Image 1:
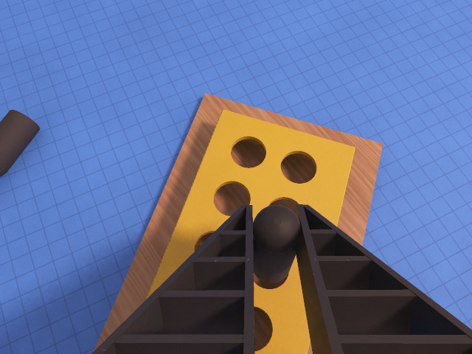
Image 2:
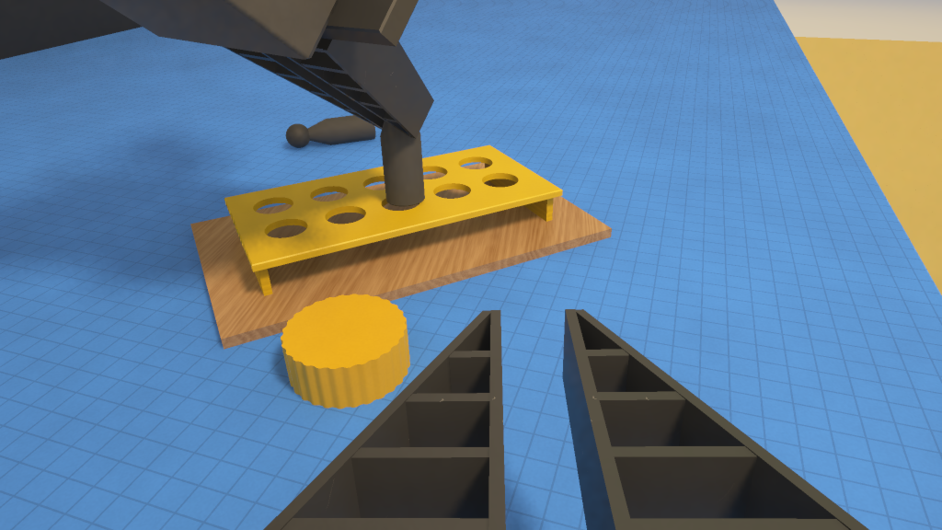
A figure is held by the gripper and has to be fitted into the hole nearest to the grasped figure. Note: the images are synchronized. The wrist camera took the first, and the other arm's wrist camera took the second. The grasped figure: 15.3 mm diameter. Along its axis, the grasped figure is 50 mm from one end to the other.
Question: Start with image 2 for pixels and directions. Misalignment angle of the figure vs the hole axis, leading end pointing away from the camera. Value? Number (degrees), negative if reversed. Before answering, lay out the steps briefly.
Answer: Leading end at (405, 199)
20 mm back along its center line: (401, 150)
If it were straight, that would be at (401, 151)
The difference has a component of 1.3 px farther from the camera
At about 0.91 px/mm, that's 1.3 / 0.91 = 1.4 mm
Its tail end leans asin(1.4 / 20) = 4° that way, so its leading end points closer to the camera
Answer: -4
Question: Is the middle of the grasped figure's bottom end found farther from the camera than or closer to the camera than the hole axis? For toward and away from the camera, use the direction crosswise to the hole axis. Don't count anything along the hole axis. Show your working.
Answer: Leading end at (405, 199), hole at (400, 202)
Gap along the axis ≈ 0.6 mm
Pushed straight in, it lands at (405, 201)
Its miss has a component of 0.7 px farther from the camera
Scale that way ≈ 1.05 px/mm
Offset = 0.7 / 1.05 = 0.7 mm
Answer: Farther
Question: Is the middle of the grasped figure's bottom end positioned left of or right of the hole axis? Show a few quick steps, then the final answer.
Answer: Leading end at (405, 199), hole at (400, 202)
Gap along the axis ≈ 0.6 mm
Pushed straight in, it lands at (405, 201)
Its miss has a component of 5.1 px right
Scale that way ≈ 2.53 px/mm
Offset = 5.1 / 2.53 = 2.0 mm
Answer: Right
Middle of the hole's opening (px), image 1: (269, 268)
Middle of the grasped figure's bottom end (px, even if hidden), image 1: (270, 262)
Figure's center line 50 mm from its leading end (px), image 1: (277, 221)
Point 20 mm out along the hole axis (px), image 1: (274, 258)
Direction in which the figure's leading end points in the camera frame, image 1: [0.05, 0.43, 0.90]
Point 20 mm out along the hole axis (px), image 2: (396, 154)
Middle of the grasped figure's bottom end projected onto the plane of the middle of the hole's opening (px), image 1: (270, 263)
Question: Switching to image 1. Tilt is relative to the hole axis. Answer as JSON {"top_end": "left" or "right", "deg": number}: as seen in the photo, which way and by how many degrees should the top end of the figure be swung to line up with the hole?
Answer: {"top_end": "right", "deg": 3}
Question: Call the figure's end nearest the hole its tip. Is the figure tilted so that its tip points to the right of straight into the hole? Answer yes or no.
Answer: yes
